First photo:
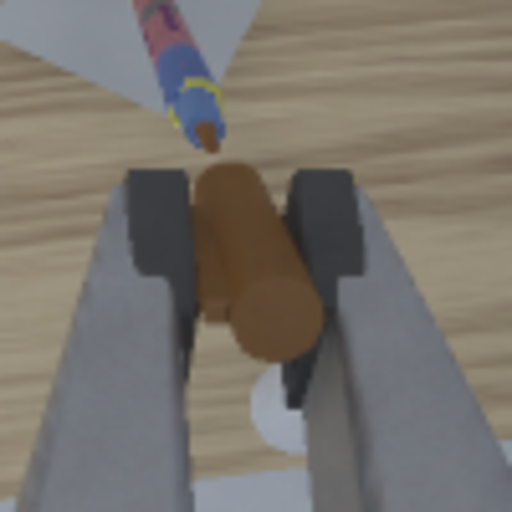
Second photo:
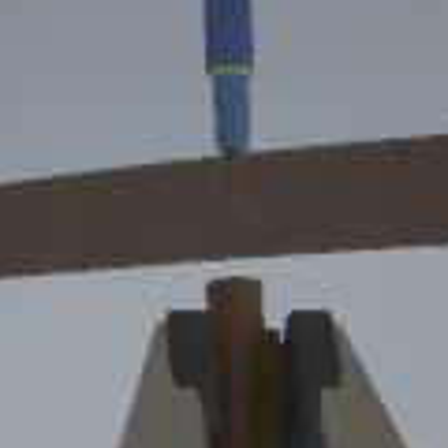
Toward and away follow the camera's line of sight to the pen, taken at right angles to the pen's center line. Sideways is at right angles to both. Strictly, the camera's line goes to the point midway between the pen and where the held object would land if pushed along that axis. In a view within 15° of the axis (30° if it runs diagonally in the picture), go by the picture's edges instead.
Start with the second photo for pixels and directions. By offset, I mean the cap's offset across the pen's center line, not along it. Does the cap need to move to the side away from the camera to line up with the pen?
Yes
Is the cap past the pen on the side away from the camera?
No
